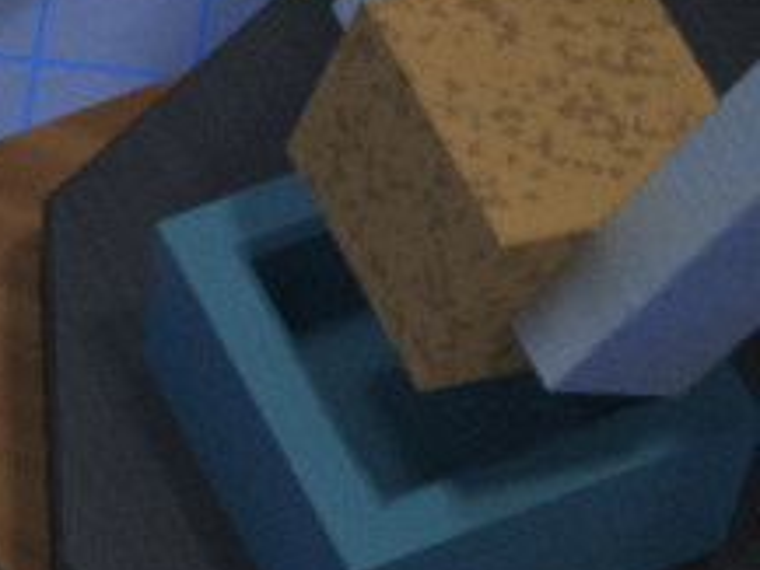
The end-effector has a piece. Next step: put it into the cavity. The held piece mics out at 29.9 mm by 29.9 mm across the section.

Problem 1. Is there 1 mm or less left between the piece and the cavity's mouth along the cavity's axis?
no
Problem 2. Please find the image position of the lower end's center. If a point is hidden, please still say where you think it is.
(482, 245)
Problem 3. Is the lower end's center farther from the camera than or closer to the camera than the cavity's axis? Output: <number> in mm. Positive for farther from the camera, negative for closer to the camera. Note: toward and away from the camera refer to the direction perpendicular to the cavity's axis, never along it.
0.7
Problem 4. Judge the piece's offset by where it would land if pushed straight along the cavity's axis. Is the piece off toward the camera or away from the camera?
away from the camera
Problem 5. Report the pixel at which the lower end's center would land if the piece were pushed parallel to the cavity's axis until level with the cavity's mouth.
(468, 314)
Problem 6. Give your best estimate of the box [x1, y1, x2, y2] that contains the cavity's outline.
[248, 149, 667, 494]
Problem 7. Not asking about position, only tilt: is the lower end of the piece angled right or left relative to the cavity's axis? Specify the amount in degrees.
12.7° left
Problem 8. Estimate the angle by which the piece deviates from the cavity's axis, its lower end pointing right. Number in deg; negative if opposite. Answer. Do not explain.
-12.7
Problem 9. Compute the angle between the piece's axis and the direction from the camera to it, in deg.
44.9
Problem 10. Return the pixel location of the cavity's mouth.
(456, 318)
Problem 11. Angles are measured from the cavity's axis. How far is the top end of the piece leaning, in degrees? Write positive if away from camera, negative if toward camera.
+9.2°
